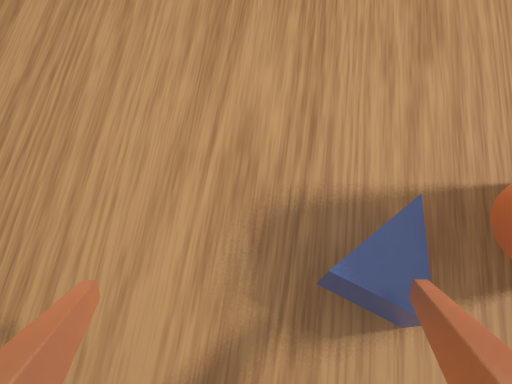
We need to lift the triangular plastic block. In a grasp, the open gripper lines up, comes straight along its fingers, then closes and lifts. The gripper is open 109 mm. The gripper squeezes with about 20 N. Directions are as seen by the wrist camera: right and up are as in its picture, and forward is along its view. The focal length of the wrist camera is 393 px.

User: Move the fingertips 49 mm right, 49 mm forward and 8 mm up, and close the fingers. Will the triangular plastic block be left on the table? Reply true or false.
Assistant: false

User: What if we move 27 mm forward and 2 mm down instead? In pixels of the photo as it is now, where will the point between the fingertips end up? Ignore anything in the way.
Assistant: (255, 275)

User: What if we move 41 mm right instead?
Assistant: (372, 288)
